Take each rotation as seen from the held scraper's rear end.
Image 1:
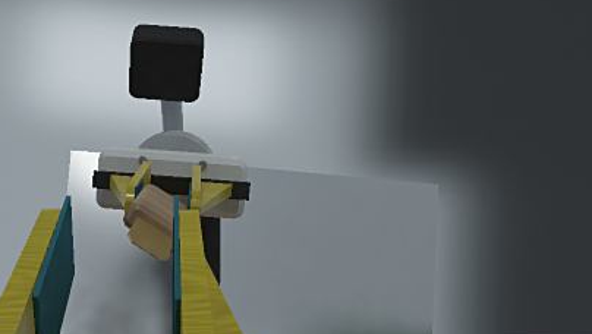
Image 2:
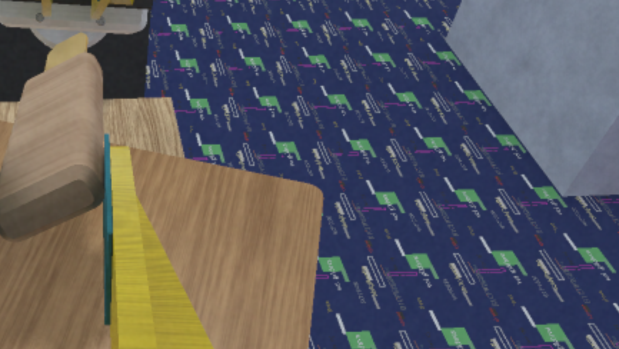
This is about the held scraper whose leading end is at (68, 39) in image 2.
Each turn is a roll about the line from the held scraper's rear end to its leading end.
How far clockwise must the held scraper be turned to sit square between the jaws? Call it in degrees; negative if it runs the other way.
28.2
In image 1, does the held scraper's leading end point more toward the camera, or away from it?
toward
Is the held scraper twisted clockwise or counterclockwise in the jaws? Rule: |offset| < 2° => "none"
counterclockwise
